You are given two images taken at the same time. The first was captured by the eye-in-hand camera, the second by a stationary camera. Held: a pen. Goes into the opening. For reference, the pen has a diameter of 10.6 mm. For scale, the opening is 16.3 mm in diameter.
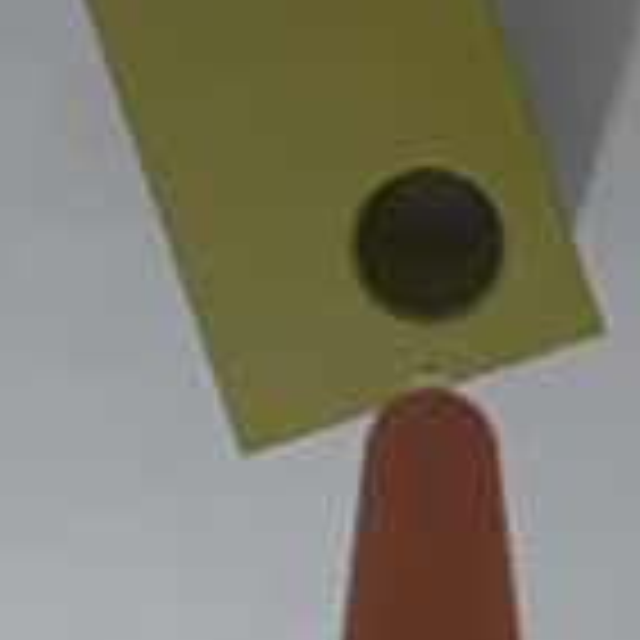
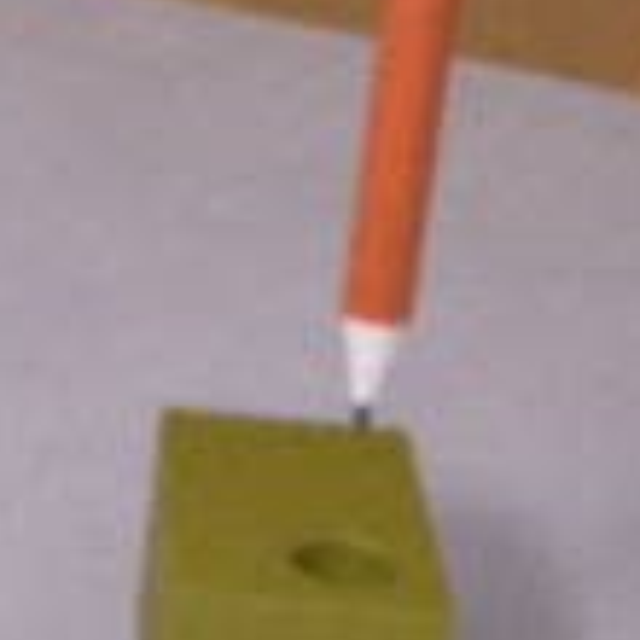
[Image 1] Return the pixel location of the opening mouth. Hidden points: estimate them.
(429, 243)
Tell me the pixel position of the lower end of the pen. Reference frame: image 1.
(431, 371)
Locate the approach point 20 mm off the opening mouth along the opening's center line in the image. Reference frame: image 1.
(428, 298)
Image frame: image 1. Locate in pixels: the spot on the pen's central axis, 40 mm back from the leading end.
(431, 593)
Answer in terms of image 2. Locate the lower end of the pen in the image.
(359, 430)
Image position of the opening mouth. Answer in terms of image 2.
(346, 560)
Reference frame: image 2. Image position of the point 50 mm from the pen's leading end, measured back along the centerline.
(405, 110)
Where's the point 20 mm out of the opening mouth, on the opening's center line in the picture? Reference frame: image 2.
(363, 440)
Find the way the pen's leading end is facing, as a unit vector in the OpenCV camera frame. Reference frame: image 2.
[-0.08, 0.94, 0.33]
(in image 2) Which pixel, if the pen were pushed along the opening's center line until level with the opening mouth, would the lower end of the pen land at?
(338, 575)
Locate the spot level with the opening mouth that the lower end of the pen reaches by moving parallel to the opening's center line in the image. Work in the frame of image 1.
(431, 294)
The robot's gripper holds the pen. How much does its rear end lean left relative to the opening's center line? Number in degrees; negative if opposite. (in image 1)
0
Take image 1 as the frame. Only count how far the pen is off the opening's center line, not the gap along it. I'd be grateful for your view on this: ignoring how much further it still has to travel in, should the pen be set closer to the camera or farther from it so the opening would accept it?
closer
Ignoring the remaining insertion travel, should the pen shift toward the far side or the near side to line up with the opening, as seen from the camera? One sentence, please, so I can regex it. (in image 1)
It should shift toward the near side.
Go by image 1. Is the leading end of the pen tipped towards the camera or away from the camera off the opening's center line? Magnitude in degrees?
0 deg
